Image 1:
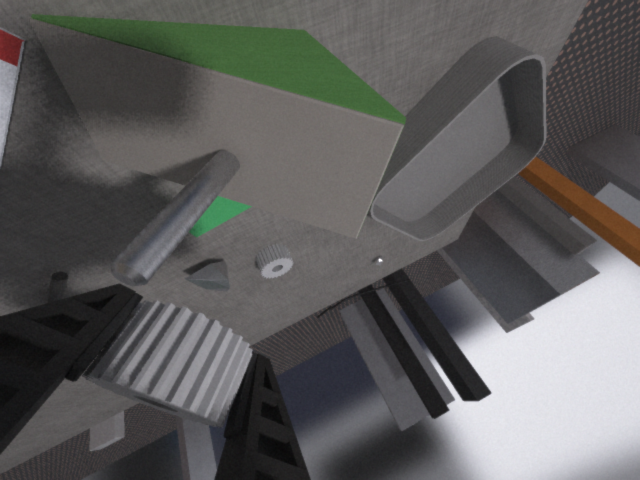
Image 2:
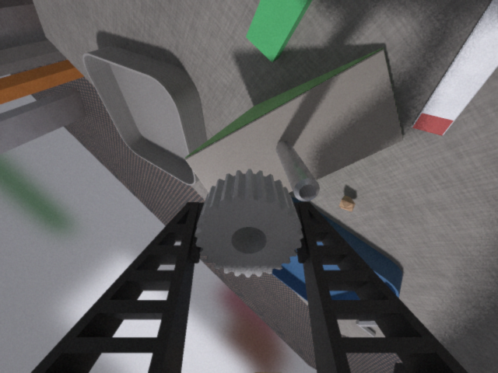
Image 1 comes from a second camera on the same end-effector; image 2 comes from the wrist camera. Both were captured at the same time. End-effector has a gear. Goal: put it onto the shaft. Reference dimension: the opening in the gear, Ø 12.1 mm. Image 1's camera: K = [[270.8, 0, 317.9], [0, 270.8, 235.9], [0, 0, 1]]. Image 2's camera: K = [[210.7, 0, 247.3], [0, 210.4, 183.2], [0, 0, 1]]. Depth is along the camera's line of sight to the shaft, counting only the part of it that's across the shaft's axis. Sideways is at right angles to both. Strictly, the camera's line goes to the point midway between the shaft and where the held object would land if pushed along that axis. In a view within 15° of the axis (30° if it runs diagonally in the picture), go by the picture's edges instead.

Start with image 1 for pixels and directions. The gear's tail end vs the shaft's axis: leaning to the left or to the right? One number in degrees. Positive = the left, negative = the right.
-0.3

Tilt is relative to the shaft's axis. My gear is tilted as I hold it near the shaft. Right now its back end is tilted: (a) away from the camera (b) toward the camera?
b

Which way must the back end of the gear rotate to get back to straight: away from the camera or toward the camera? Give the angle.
Away from the camera, 1.5°

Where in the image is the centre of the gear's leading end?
(195, 333)

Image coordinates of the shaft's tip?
(124, 279)

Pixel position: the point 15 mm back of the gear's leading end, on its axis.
(165, 386)

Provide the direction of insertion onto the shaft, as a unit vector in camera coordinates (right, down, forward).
[0.26, -0.72, 0.65]

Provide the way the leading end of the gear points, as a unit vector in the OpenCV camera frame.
[0.24, -0.71, 0.66]

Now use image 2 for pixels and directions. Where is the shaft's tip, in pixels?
(307, 192)

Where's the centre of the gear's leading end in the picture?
(248, 208)

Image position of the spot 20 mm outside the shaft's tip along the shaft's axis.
(322, 219)

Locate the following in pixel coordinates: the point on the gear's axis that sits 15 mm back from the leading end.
(248, 232)

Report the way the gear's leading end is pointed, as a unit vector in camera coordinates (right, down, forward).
[0.00, -0.46, 0.89]

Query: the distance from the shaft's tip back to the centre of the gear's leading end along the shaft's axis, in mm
5.7 mm

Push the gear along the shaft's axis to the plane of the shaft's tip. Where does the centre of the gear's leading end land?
(248, 201)

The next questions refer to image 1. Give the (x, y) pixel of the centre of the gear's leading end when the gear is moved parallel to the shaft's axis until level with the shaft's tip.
(205, 316)
